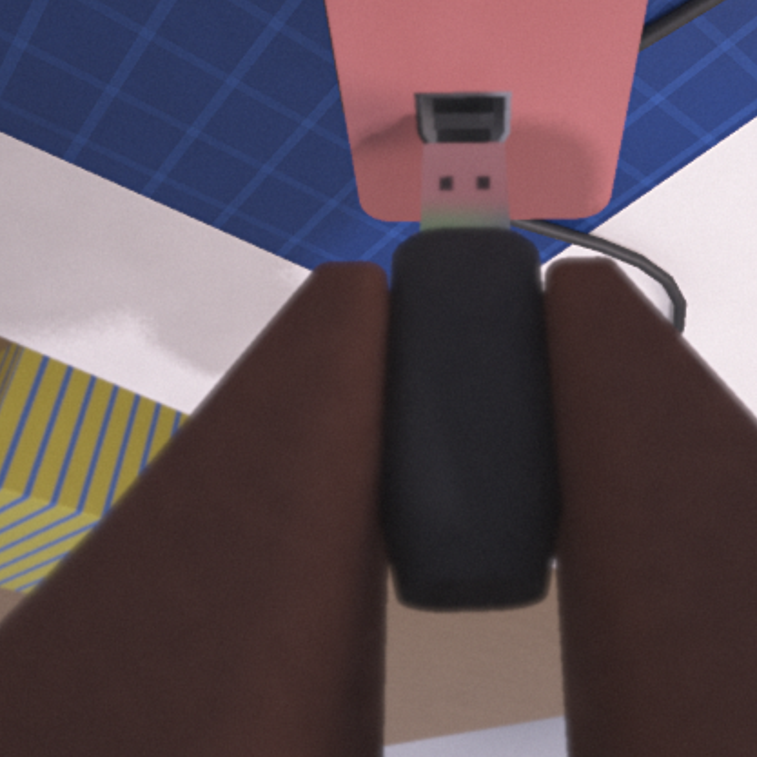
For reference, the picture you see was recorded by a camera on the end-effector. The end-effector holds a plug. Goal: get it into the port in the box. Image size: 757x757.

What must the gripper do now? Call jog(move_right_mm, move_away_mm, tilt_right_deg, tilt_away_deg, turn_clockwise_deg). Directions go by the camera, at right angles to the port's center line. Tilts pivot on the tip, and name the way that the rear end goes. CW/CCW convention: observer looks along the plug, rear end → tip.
jog(0.0, 0.0, 0, 0, 0)
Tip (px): (464, 168)
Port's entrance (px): (463, 126)
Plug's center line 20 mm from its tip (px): (467, 332)
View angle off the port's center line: 41°
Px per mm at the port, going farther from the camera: 7.1
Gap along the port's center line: 6 mm
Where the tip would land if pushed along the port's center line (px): (463, 126)
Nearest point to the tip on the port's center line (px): (464, 168)
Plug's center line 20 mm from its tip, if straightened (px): (467, 332)
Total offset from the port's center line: 0 mm
